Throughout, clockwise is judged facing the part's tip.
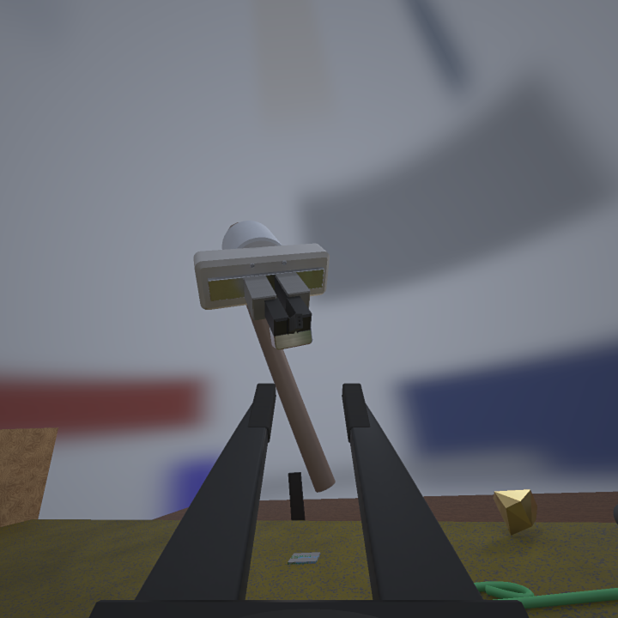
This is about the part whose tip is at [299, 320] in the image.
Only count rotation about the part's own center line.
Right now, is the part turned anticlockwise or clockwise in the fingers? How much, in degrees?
Clockwise, 9°
